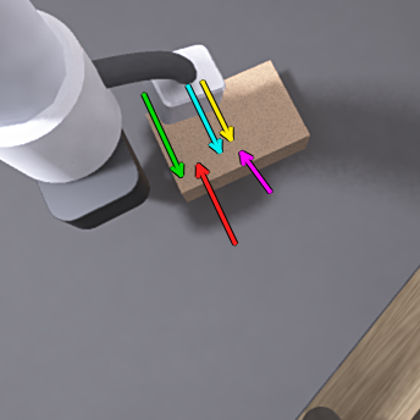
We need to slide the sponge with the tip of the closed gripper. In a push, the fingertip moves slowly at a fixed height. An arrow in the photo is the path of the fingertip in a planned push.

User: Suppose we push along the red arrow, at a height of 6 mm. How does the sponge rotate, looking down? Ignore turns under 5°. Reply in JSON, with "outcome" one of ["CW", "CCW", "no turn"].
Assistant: {"outcome": "CW"}
